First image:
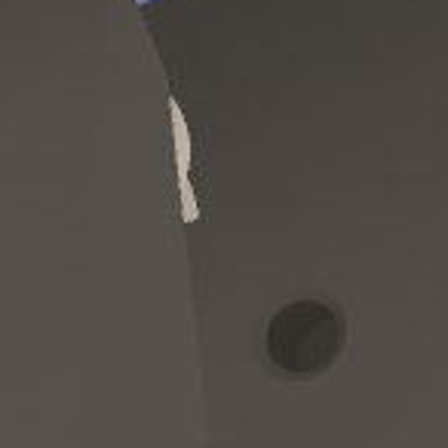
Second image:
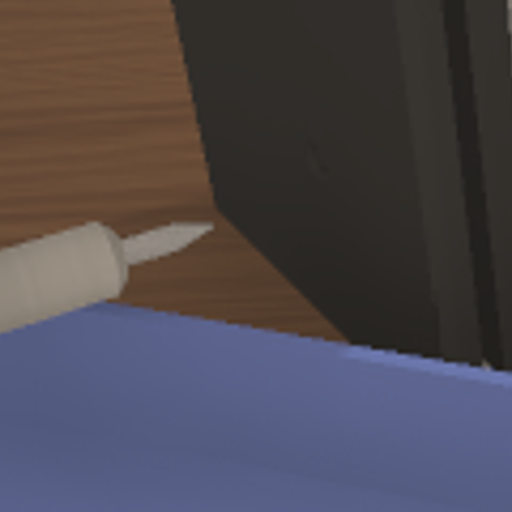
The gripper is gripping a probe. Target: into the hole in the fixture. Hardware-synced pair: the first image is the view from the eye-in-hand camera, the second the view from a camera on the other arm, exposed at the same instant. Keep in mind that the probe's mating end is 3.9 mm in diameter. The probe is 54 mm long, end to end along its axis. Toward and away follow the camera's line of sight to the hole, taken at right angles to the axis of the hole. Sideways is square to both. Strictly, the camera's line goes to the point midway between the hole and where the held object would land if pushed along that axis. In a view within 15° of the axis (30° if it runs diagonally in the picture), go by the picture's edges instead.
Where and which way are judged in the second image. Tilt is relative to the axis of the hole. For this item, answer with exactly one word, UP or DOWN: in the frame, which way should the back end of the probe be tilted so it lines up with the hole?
DOWN

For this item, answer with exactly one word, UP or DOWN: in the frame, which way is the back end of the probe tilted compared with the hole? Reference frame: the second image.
UP

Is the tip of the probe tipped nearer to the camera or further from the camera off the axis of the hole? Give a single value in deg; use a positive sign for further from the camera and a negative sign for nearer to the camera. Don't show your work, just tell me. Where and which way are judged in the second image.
-1

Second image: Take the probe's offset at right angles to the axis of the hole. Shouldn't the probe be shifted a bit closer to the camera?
Yes

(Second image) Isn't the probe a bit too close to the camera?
No
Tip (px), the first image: (194,215)
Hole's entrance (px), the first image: (298,333)
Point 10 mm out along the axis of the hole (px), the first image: (240,301)
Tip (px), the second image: (213,225)
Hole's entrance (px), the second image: (315,160)
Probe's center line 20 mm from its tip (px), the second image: (82,266)
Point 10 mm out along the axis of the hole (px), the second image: (257,184)
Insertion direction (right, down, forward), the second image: [0.81, -0.36, 0.46]
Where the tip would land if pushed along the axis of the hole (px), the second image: (318,179)
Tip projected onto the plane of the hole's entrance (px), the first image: (302,282)
